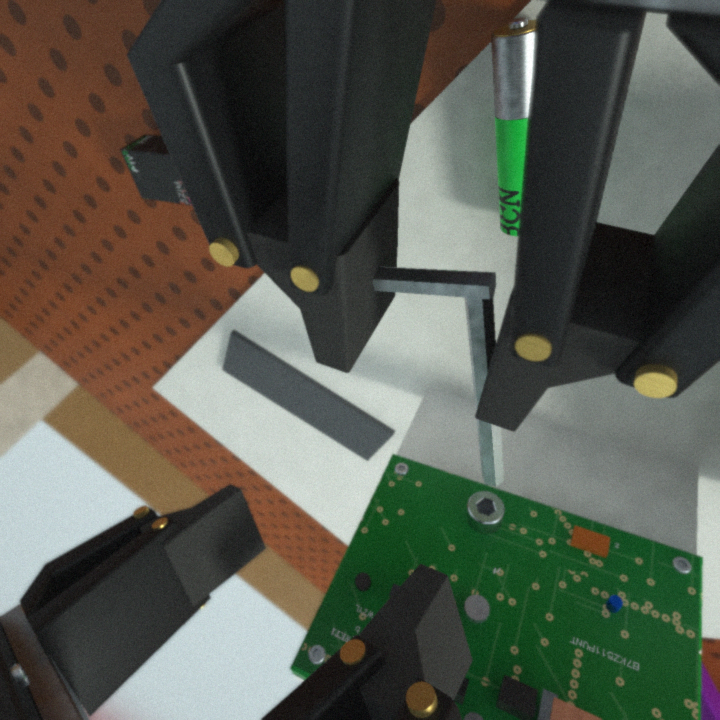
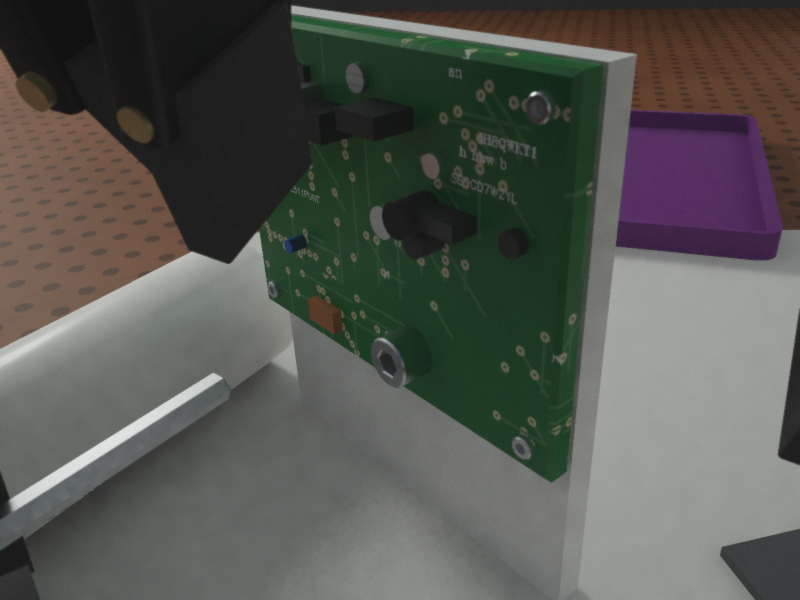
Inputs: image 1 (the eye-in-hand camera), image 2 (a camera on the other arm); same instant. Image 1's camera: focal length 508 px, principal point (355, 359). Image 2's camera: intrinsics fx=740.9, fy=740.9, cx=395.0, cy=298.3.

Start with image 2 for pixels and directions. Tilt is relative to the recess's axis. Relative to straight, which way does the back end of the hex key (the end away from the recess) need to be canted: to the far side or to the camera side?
Far side

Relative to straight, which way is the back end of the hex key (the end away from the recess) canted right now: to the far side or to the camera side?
Camera side

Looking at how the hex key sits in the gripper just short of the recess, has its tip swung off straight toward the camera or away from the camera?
Its tip has swung 5° away from the camera.

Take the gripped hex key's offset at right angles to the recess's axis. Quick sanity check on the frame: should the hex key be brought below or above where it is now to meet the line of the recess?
Below

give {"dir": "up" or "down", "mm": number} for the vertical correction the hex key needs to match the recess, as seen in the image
{"dir": "down", "mm": 9.2}

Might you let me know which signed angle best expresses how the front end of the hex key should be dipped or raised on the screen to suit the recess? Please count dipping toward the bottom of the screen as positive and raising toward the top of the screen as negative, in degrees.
+8°

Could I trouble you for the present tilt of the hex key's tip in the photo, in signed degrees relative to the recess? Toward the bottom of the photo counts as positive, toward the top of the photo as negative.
-8°

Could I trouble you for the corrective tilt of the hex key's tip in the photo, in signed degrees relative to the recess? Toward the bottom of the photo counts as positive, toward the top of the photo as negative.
+8°

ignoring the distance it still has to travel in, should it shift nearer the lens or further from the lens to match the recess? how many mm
further from the lens, 5.2 mm
